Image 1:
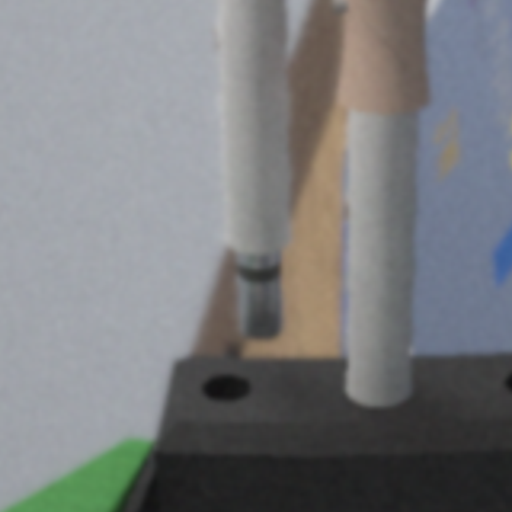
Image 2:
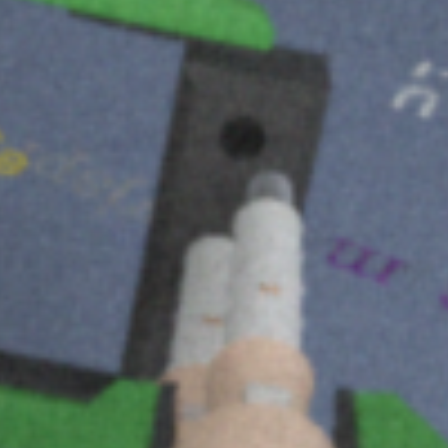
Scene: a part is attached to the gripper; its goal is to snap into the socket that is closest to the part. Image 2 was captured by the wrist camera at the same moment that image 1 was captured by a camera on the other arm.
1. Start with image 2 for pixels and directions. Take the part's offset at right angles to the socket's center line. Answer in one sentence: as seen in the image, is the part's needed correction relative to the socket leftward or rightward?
Its needed correction is leftward.

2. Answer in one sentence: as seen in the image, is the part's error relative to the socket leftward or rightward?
Its error is rightward.

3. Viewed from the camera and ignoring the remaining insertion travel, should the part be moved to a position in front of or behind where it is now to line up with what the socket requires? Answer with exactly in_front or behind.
in_front

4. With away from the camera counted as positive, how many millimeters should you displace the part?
-4.1 mm

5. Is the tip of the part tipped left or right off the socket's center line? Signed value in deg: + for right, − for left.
0
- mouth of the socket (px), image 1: (226, 388)
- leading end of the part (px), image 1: (261, 330)
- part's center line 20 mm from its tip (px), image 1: (255, 156)
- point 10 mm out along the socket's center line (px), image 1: (221, 307)
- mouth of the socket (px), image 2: (243, 138)
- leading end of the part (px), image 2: (269, 190)
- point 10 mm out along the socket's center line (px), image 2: (240, 170)
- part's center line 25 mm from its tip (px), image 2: (264, 288)
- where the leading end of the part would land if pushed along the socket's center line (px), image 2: (270, 174)
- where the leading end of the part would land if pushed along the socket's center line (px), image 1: (263, 368)

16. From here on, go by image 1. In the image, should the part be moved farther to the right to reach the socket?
No
